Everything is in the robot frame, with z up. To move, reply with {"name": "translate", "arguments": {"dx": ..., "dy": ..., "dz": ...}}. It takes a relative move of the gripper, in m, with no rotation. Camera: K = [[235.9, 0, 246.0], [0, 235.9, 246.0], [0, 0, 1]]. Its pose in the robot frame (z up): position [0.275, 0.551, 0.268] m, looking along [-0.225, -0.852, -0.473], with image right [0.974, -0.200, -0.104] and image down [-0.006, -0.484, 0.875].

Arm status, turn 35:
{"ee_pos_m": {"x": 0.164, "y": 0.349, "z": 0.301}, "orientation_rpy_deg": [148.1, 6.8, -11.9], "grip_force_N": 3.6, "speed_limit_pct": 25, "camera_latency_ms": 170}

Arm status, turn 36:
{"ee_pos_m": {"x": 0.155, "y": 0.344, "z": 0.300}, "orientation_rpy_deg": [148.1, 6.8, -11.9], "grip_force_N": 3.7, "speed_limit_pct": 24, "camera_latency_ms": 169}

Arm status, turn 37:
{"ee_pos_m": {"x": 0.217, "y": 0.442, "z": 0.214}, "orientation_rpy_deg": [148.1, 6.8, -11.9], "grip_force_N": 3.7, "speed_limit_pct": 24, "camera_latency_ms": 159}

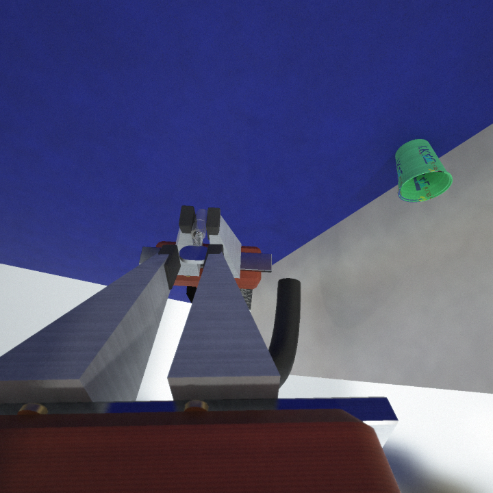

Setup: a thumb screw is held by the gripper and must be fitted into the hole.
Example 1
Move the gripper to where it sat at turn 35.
{"name": "translate", "arguments": {"dx": -0.053, "dy": -0.093, "dz": 0.087}}

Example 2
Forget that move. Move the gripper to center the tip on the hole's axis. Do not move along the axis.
{"name": "translate", "arguments": {"dx": -0.001, "dy": 0.000, "dz": 0.000}}
